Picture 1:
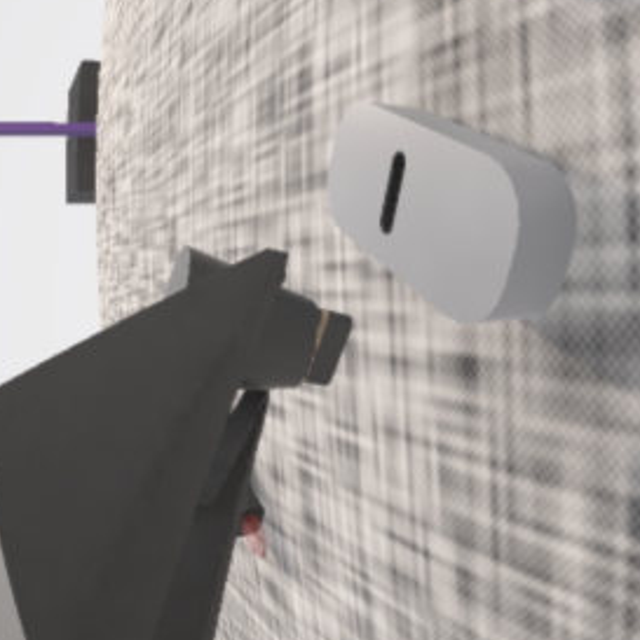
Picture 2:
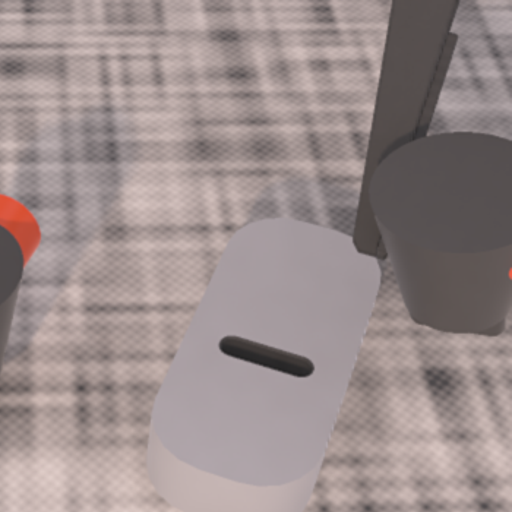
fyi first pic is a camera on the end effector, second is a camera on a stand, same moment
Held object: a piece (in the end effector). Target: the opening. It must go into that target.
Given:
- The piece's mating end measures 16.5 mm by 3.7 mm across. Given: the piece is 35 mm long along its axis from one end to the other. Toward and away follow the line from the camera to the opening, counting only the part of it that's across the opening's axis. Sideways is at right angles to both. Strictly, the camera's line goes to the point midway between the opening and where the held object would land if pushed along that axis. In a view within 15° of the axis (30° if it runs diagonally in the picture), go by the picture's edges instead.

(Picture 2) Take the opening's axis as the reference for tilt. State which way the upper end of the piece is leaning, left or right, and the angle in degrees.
Left, 12 degrees
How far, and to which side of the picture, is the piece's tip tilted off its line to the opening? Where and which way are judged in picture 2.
12° to the right
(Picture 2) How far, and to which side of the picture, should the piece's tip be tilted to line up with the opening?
12° to the left
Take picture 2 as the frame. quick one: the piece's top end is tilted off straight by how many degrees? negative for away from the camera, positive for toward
+11°
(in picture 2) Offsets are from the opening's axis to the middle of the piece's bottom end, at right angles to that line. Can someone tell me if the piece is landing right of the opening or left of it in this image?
It's landing right of it.
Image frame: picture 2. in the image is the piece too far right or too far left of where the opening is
too far right
